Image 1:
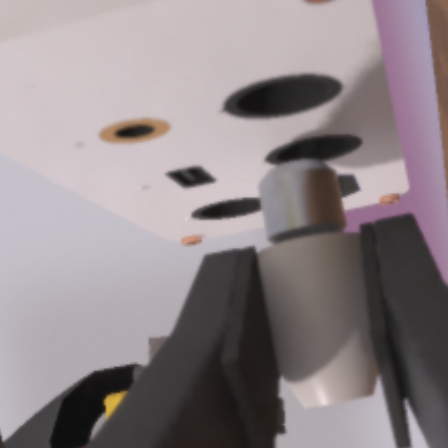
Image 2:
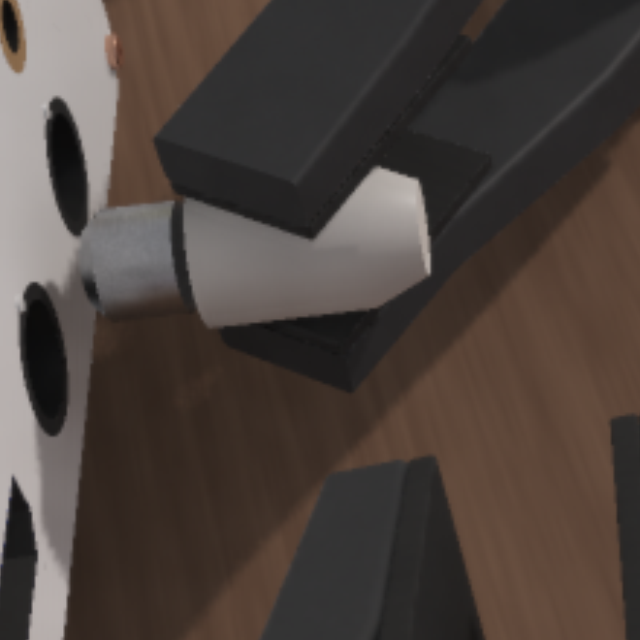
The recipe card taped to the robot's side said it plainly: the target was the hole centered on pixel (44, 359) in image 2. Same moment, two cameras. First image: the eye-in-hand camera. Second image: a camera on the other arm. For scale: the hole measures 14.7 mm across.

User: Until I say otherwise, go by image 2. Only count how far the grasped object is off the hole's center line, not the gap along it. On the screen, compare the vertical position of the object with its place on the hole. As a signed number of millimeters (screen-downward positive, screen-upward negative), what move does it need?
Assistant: +10.3 mm

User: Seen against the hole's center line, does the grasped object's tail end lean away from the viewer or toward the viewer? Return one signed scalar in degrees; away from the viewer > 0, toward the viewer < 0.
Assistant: -1

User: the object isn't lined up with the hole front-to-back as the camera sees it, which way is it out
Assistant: back, away from the camera

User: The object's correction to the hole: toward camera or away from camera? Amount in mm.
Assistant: Toward camera, 6.0 mm.
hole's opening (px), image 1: (314, 150)
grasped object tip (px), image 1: (295, 168)
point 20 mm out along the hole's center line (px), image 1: (333, 252)
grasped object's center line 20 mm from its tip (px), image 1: (315, 278)
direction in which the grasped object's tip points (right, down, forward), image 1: [-0.18, -0.95, 0.24]
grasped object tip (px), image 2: (91, 268)
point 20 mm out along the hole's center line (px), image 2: (206, 337)
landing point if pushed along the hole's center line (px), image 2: (46, 274)
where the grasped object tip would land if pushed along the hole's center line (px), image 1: (289, 138)
